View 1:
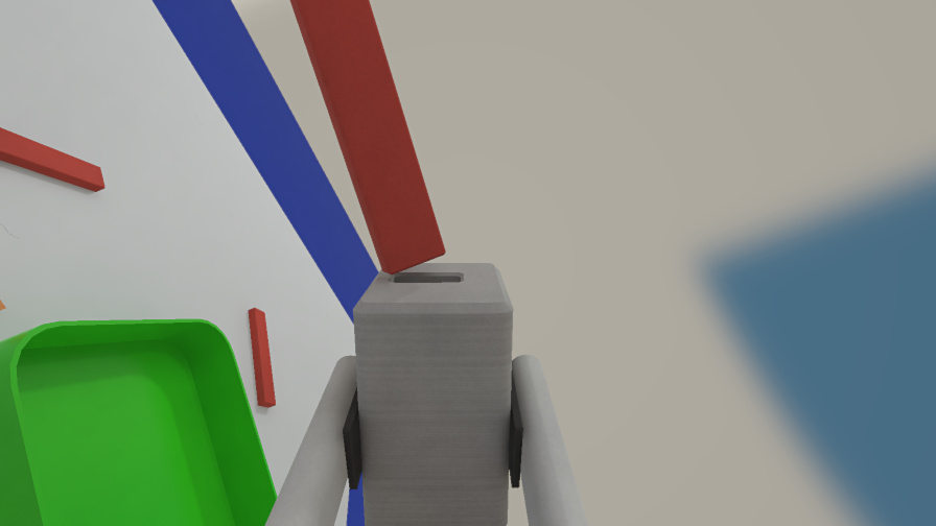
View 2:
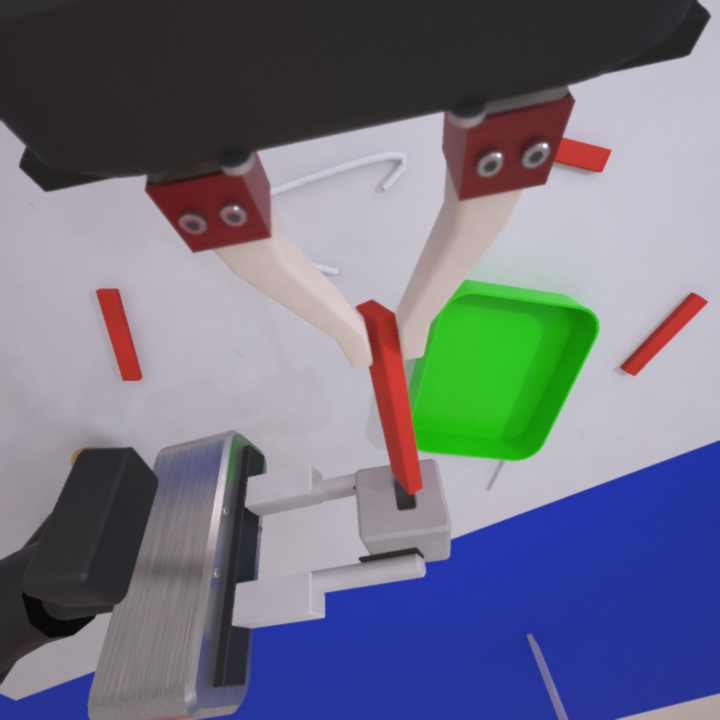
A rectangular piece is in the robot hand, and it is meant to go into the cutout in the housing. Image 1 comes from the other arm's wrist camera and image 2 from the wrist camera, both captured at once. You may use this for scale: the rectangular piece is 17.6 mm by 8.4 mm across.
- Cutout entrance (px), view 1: (426, 277)
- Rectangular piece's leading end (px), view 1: (414, 263)
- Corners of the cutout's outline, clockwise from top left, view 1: (395, 273), (460, 272), (460, 281), (390, 281)
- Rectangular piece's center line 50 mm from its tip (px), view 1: (356, 82)
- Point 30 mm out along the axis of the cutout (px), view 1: (425, 167)
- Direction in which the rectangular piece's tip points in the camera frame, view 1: [0.28, 0.93, 0.22]
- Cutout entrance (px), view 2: (403, 490)
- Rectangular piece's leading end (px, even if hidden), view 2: (407, 480)
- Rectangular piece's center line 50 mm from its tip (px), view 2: (393, 407)
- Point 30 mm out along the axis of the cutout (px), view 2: (398, 465)
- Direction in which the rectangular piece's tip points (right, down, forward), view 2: [0.19, 0.81, 0.55]
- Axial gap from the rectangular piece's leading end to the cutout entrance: 3.4 mm
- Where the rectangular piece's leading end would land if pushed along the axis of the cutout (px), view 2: (407, 482)
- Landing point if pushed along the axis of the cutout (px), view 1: (415, 274)
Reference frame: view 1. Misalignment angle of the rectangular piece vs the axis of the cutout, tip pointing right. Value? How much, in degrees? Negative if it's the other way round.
+16
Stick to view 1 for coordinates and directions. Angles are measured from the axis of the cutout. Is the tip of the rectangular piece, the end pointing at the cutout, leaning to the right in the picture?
Yes
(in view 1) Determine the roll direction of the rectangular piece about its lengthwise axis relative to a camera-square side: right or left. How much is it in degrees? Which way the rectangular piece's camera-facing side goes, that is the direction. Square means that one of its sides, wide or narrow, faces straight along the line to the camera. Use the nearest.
Right, 16°
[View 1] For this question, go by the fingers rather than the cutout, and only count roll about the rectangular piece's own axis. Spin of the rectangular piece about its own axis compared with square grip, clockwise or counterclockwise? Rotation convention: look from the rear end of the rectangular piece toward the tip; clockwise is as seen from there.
Counterclockwise
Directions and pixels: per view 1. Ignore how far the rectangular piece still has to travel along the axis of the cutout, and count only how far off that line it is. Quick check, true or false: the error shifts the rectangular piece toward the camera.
False
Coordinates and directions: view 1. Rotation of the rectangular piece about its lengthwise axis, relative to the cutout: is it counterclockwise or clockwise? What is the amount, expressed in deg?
Counterclockwise, 25°
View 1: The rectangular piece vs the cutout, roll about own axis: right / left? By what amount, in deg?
Right, 25°
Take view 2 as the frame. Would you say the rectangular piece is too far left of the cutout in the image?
No
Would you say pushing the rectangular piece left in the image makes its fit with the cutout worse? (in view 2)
No
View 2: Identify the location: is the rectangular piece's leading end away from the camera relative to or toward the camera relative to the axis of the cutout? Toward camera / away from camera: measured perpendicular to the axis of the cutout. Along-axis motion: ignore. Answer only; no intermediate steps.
Away
